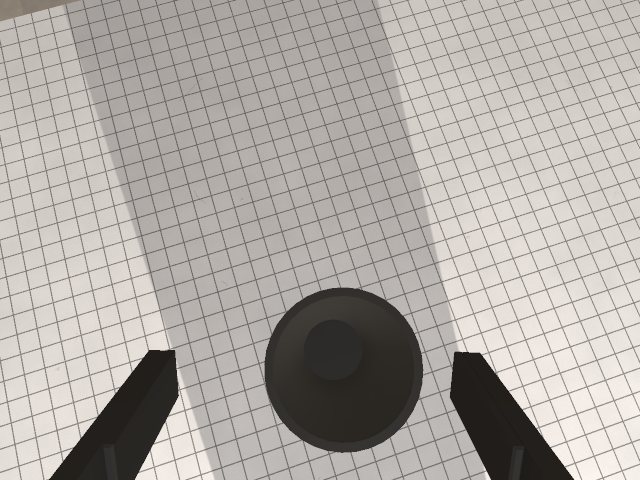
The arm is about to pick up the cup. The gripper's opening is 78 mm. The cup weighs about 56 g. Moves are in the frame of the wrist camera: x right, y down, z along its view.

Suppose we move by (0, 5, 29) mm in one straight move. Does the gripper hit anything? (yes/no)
no

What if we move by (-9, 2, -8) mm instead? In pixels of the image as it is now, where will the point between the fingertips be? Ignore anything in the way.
(280, 389)

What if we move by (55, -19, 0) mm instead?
(507, 308)

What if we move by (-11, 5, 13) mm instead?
(281, 376)

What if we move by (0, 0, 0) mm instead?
(314, 374)
